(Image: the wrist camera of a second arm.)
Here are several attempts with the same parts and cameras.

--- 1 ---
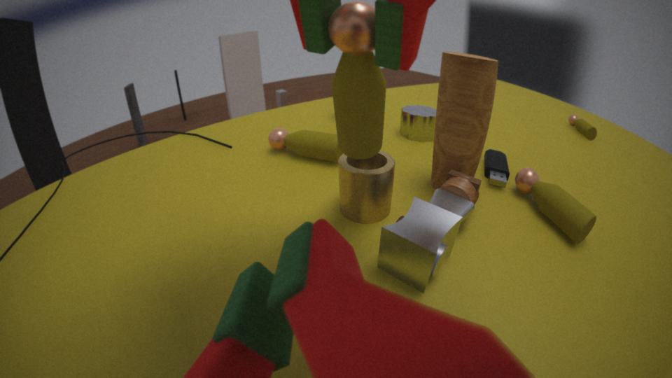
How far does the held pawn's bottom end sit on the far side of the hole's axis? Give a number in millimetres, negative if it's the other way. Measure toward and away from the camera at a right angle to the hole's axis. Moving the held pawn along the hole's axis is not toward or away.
-7.9

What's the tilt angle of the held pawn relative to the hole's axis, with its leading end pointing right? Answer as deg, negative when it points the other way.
+1
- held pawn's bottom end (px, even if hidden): (360, 142)
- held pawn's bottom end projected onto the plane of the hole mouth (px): (359, 167)

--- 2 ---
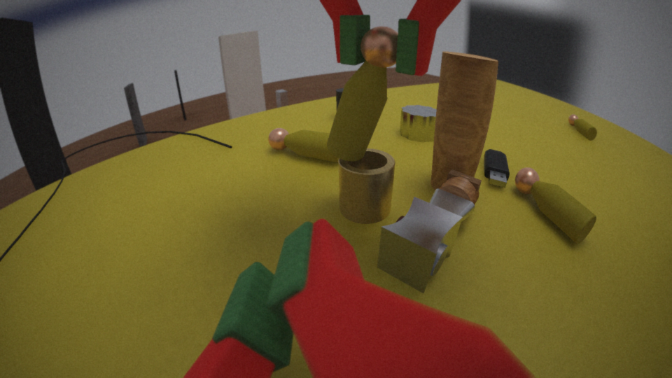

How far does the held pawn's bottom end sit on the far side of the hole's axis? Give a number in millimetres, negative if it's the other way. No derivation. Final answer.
+4.9

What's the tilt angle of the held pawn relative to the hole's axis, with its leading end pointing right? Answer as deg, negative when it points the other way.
-17
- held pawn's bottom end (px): (345, 149)
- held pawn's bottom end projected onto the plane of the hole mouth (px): (345, 155)

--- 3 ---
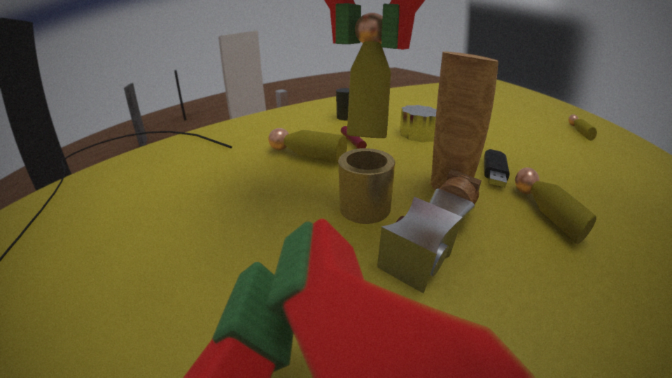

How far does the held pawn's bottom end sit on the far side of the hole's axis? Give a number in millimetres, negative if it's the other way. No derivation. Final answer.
+5.2

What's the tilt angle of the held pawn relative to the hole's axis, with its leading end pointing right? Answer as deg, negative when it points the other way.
-3
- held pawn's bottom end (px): (366, 136)
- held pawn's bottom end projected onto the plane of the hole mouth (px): (366, 155)

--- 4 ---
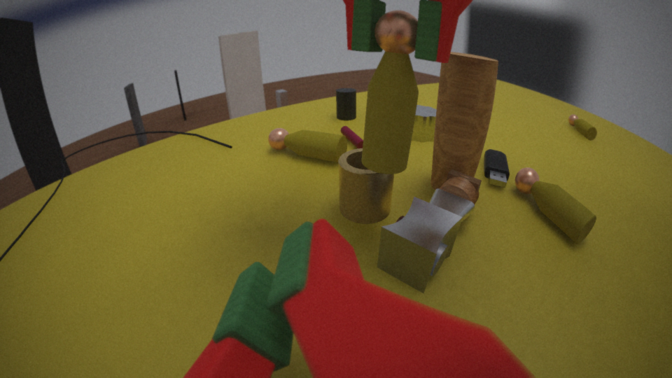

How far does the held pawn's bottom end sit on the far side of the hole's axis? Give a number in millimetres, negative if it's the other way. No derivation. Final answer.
-15.4

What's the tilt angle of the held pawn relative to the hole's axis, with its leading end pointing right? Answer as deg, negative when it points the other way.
-4
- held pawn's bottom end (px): (384, 163)
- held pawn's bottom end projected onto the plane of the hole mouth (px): (383, 176)

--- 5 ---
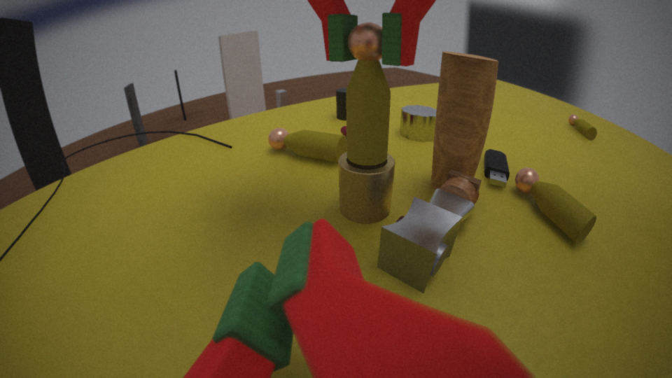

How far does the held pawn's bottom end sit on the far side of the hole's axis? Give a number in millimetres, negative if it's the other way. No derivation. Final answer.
0.0

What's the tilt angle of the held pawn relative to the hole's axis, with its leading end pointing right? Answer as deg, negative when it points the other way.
0
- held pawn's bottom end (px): (367, 156)
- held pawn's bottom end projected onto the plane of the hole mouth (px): (366, 159)

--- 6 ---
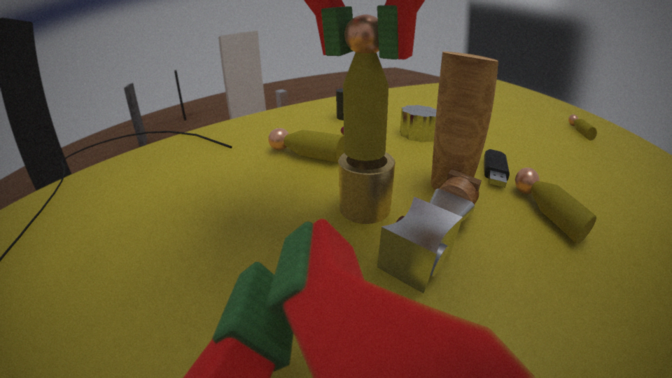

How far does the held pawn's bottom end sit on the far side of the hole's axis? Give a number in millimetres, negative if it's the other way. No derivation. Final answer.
-1.8

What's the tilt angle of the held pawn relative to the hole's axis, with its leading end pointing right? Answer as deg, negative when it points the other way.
0
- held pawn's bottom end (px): (364, 152)
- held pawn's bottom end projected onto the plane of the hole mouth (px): (364, 161)

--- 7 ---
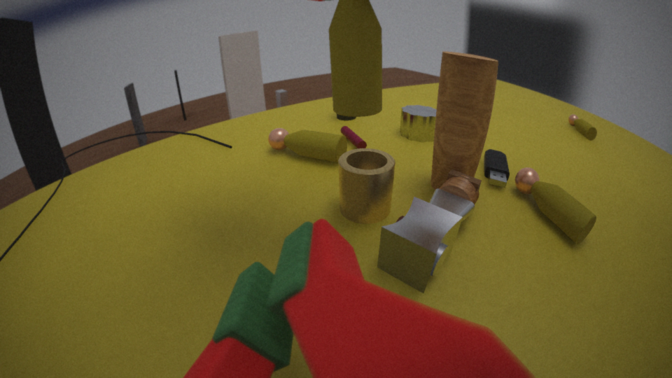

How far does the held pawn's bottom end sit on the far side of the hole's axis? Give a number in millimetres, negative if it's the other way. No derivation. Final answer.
-13.2

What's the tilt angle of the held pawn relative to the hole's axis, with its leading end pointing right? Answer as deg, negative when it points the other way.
+1
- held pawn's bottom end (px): (357, 110)
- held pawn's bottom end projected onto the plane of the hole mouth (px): (357, 172)

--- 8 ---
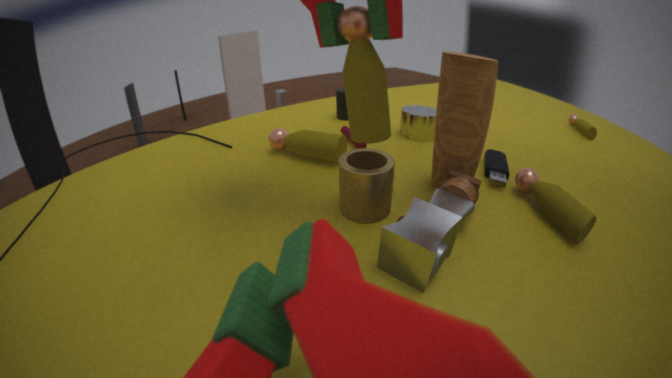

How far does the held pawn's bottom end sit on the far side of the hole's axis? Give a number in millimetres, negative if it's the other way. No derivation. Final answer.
+3.9

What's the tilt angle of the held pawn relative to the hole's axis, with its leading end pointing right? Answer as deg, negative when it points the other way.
+7
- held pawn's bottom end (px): (371, 137)
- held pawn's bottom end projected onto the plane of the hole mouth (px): (370, 156)
